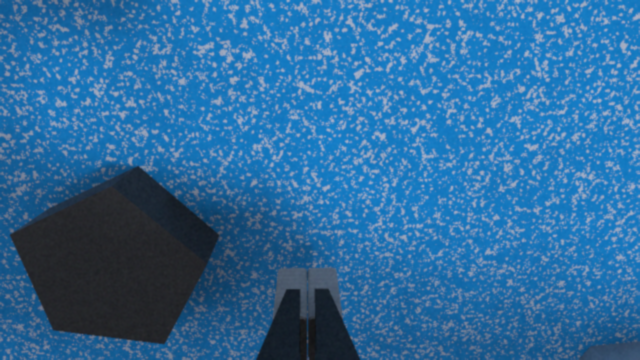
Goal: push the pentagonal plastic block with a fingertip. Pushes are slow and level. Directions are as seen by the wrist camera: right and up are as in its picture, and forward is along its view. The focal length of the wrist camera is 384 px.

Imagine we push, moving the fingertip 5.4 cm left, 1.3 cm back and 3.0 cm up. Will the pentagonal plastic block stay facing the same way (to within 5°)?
No

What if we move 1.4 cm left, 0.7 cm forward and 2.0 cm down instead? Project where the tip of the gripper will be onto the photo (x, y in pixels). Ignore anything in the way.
[270, 336]
